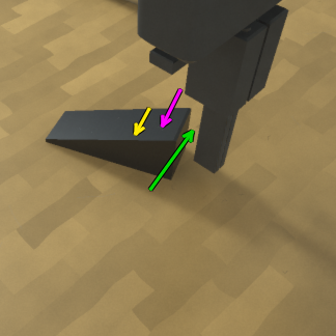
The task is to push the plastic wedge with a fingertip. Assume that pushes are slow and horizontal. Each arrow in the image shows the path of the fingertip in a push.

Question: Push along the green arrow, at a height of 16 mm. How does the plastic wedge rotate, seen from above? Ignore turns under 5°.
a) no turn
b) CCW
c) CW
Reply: b
